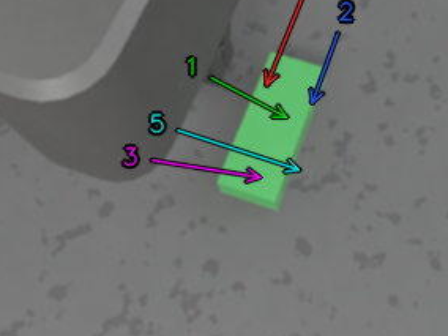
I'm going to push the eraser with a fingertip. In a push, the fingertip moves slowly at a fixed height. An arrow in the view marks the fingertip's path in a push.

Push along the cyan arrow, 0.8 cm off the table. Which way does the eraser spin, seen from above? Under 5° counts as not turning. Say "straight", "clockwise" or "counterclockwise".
counterclockwise

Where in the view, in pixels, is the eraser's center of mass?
(274, 128)
